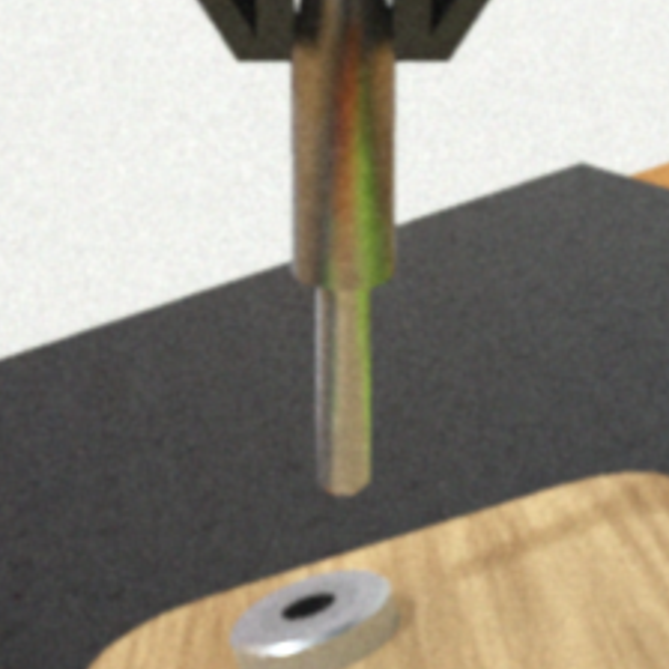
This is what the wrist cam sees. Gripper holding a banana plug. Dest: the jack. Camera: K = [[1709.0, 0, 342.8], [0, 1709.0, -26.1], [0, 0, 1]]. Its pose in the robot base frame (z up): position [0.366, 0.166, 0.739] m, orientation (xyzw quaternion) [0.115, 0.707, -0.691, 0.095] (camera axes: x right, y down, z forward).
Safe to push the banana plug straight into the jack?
Not yet. Swing the banana plug's back end 15° to the left and 15° away from the viewer, pivoting on its leading end. Shift the banana plug 5.3 mm to the left. Then slide it straight in.

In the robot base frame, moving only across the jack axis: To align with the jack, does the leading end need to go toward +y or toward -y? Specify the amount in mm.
+y, 0.3 mm

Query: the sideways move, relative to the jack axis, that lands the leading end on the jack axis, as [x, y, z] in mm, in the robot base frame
[5.3, 0.3, 0.0]

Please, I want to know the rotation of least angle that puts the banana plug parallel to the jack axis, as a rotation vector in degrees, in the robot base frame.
[13, 16, 0]
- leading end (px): x=343, y=485
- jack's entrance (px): x=308, y=606
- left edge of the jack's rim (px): x=281, y=616
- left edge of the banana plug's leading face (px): x=325, y=486
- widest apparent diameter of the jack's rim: 58 px
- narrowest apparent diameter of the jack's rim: 21 px
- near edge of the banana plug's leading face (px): x=345, y=494
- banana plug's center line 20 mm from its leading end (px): x=343, y=243
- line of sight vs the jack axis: 69°
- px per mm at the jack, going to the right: 13.1
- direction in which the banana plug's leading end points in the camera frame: [0.00, 0.97, 0.25]
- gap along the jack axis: 8.1 mm
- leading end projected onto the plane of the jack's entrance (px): x=374, y=584
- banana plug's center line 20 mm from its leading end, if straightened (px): x=266, y=238
